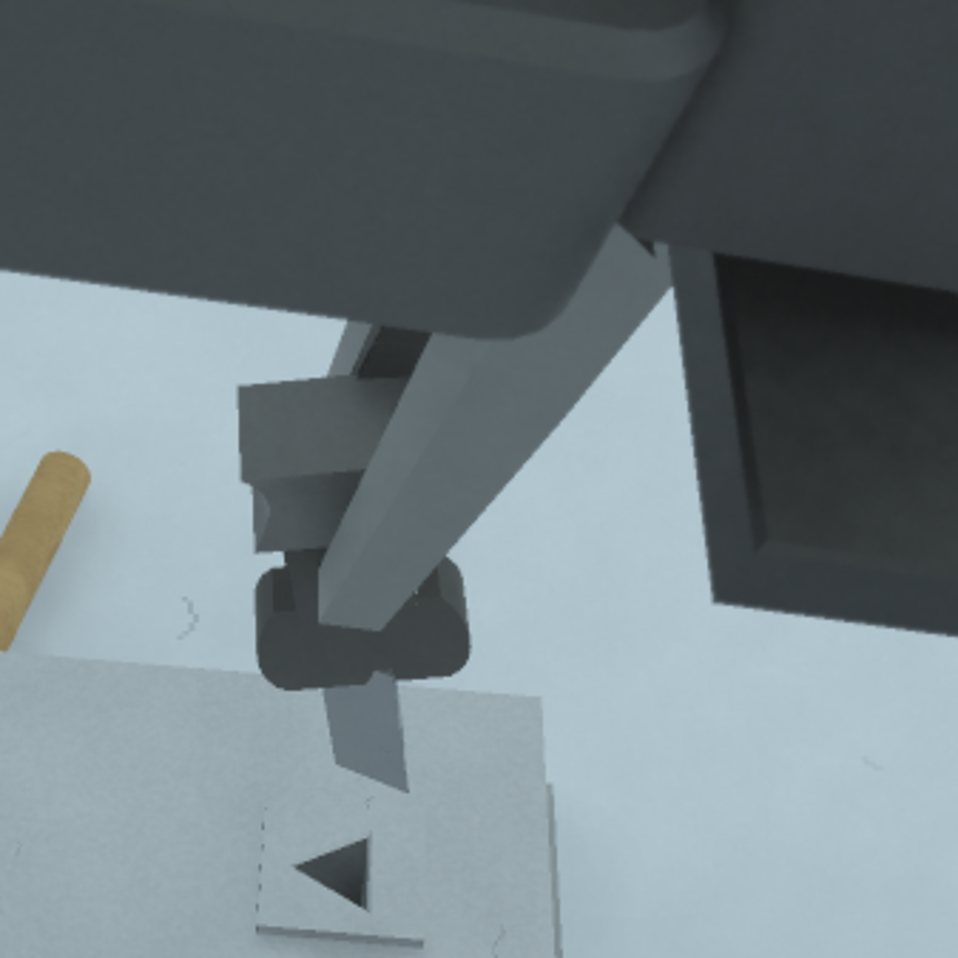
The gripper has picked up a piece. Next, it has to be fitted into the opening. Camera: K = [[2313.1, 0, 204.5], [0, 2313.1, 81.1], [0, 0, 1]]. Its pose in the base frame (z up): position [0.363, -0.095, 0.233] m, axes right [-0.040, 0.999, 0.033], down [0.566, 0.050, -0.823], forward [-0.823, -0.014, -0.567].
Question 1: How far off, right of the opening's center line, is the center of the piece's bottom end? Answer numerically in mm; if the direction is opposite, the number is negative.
2.8
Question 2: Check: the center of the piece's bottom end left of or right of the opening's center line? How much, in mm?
right, 2.8 mm
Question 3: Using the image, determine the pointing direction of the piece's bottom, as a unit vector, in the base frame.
[-0.11, 0.16, -0.98]
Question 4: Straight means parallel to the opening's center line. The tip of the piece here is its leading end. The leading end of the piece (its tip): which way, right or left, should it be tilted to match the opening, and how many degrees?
Left, 9°
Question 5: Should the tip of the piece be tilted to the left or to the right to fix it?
The tip should be tilted to the left.
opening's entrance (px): (342, 868)
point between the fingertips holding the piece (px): (343, 519)
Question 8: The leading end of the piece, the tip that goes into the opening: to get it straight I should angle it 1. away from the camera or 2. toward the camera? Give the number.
2
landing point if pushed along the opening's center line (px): (369, 872)
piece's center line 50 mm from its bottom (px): (334, 441)
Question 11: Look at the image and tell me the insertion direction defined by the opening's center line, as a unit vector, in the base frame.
[0.00, 0.00, -1.00]
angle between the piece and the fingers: 23 degrees
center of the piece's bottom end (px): (382, 761)
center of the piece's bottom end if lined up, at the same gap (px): (354, 757)
